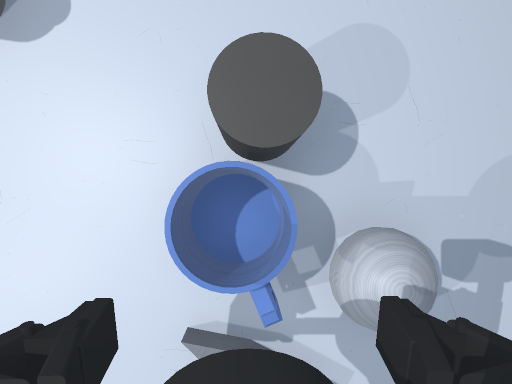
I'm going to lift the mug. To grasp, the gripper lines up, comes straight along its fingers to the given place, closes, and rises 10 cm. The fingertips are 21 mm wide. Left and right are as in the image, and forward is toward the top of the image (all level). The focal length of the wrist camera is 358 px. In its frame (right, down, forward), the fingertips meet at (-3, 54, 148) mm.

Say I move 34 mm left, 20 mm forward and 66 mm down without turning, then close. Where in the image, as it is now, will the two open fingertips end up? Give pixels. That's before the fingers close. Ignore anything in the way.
(100, 250) and (281, 249)

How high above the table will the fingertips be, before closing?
66 mm

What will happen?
A finger hits the mug on the way in.

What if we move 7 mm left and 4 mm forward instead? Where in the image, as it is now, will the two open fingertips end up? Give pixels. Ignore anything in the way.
(98, 314) and (360, 312)

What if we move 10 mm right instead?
(141, 323) and (401, 321)

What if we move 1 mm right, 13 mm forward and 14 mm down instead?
(129, 283) and (367, 281)

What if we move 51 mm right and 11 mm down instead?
(241, 313) and (480, 311)

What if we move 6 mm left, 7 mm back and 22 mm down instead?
(121, 322) and (348, 320)

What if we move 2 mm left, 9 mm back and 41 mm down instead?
(140, 313) and (345, 311)
